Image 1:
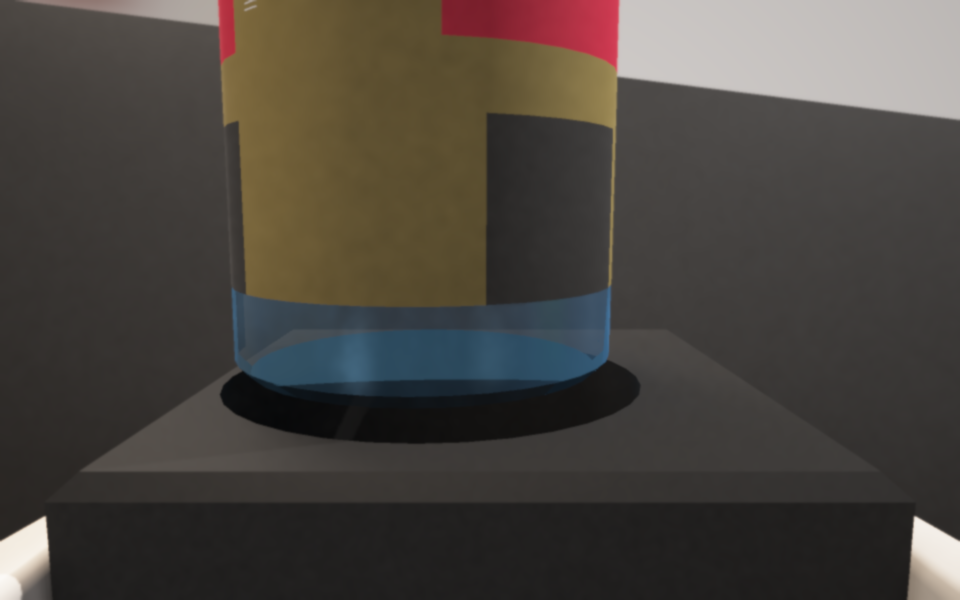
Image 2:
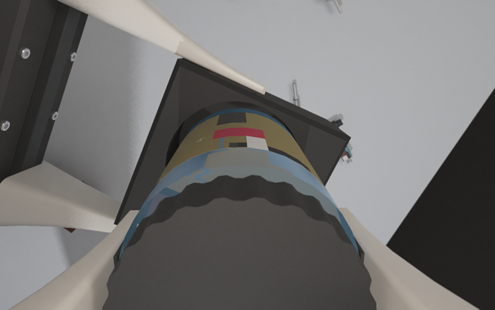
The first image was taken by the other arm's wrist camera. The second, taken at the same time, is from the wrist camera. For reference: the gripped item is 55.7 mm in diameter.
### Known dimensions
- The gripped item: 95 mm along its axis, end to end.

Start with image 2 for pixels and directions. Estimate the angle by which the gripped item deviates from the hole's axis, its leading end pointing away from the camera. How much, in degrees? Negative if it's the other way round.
0.0
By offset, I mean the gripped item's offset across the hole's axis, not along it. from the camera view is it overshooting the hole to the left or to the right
to the right
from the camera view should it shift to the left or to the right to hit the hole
to the left
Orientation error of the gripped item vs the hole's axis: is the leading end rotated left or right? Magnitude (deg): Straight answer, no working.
right, 0.4 degrees
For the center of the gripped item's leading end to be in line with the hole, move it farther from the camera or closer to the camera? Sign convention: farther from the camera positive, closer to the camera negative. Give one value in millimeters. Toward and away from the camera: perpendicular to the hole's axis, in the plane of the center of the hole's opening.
0.5
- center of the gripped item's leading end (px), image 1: [425, 359]
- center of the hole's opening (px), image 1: [434, 376]
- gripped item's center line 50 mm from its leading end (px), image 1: [423, 22]
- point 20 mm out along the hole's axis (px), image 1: [433, 245]
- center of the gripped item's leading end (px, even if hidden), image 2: [239, 169]
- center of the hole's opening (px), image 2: [233, 169]
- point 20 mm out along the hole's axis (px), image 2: [233, 185]
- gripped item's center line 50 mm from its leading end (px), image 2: [239, 219]
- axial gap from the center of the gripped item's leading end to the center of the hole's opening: 2.1 mm
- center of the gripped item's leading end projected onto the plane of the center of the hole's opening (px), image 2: [239, 168]
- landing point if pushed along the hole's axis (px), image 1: [425, 373]
